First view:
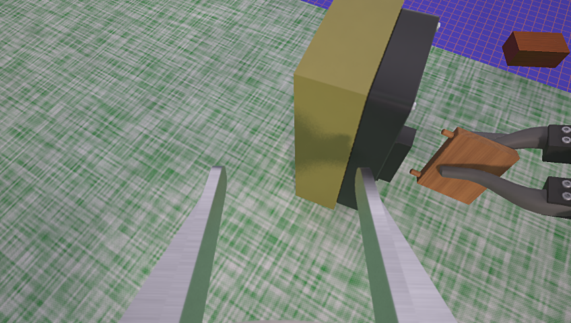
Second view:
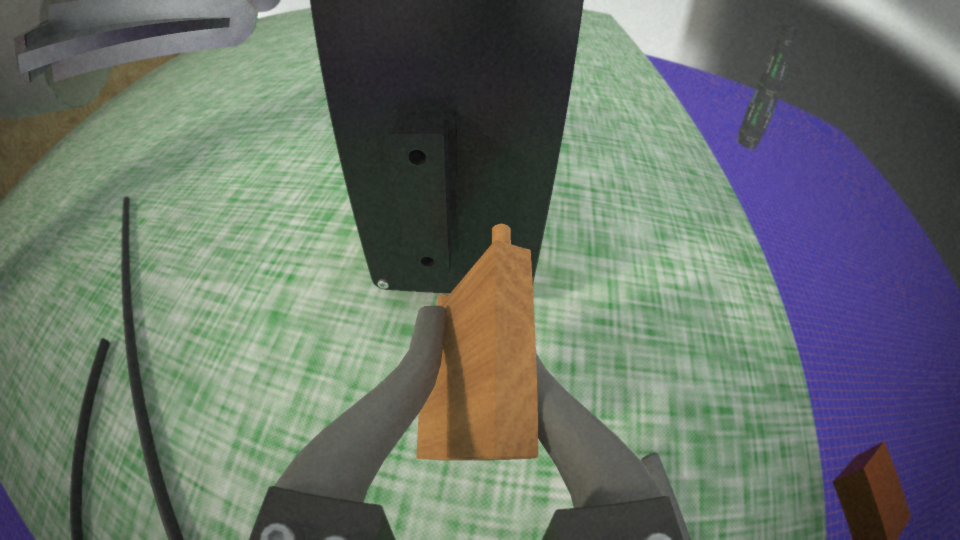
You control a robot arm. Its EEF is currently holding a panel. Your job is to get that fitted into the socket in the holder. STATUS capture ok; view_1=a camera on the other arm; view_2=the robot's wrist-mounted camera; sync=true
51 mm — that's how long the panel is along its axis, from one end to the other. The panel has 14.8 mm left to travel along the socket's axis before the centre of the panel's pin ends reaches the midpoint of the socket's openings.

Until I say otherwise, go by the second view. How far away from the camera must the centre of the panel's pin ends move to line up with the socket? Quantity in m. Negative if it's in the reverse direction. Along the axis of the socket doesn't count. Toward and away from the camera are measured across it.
-0.003

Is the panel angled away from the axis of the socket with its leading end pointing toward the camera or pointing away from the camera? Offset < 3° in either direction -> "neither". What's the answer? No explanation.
toward

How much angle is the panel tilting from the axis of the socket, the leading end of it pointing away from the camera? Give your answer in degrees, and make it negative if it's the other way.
-11

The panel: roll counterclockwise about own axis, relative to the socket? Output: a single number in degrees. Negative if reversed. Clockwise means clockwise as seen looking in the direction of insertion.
-22

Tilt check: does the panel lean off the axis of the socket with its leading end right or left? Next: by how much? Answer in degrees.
4° left

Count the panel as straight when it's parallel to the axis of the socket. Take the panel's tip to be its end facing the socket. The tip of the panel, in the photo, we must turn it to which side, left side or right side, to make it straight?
right

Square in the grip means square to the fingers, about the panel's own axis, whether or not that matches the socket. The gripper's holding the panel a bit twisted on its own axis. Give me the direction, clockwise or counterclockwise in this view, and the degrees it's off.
Clockwise, 22°

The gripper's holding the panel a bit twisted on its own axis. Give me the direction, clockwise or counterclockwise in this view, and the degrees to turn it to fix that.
Counterclockwise, 22°
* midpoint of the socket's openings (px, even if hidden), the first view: (402, 158)
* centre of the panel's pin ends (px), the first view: (425, 152)
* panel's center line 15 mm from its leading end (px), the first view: (444, 160)
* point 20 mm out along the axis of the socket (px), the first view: (431, 168)
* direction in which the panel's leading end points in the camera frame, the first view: [-0.92, -0.39, 0.03]
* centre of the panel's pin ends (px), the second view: (468, 267)
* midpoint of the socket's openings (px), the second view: (422, 215)
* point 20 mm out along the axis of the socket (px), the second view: (411, 265)
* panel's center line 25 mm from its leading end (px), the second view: (465, 354)
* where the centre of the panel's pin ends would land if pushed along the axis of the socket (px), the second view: (471, 230)
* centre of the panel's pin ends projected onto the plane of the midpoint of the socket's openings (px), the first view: (404, 145)

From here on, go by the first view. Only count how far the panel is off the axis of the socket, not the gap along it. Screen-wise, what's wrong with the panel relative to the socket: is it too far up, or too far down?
It's too far up on the screen.

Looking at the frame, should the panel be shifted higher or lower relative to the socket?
Lower

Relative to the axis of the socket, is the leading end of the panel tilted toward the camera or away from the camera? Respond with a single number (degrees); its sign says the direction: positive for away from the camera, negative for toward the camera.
-10
